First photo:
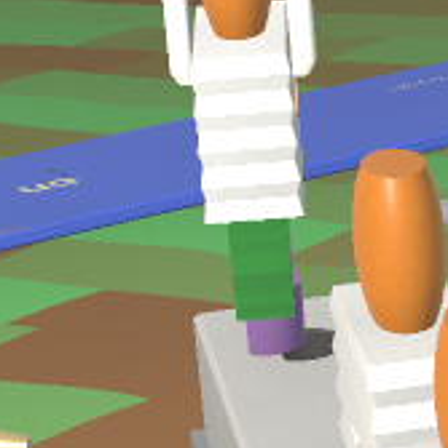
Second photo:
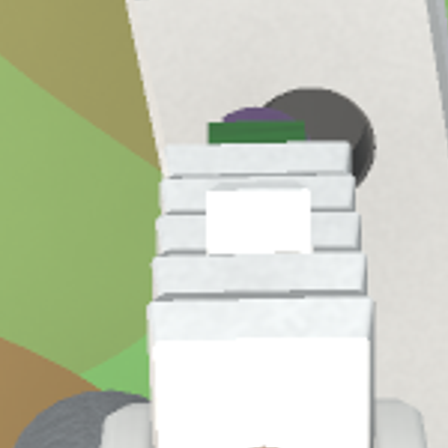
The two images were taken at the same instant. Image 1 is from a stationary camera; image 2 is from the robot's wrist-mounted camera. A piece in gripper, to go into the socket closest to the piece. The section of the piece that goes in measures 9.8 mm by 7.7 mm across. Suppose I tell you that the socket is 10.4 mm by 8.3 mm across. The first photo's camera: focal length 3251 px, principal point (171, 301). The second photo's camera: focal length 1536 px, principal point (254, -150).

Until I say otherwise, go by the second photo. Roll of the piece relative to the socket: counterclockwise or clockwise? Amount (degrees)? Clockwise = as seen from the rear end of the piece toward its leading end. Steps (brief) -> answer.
Across its leading end, its midline runs from (214, 158) to (299, 156)
Matched to the socket, that would run from (214, 163) to (299, 150)
So it's rolled about 9° clockwise
Answer: clockwise, 9°
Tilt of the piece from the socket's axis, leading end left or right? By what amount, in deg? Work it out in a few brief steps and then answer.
Leading end at (256, 157)
30 mm back along its center line: (261, 364)
If it were straight, that would be at (261, 364)
The difference has a component of 0.0 px right
At about 15.01 px/mm, that's 0.0 / 15.01 = 0.0 mm
Its rear end leans asin(0.0 / 30) = 0° that way
Answer: 0°
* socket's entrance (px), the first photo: (304, 344)
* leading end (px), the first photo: (270, 341)
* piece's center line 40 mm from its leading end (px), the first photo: (243, 63)
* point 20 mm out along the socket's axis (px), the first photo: (292, 207)
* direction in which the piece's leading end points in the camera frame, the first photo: [0.10, 0.92, 0.38]
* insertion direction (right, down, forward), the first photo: [0.10, 0.92, 0.38]
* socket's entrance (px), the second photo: (310, 147)
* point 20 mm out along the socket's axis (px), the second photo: (322, 271)
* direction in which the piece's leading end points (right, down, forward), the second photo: [-0.01, -0.27, 0.96]
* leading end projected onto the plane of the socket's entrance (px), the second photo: (256, 152)
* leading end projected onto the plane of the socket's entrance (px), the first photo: (270, 347)
